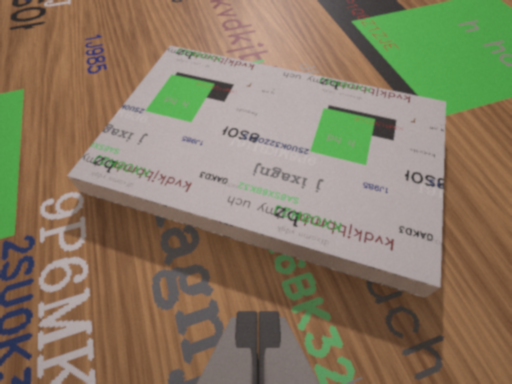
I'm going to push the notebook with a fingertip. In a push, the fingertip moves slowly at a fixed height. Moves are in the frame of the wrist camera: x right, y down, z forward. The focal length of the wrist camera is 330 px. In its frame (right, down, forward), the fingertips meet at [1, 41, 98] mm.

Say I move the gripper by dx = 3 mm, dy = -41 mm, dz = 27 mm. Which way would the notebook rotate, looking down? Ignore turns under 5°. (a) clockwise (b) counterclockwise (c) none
c
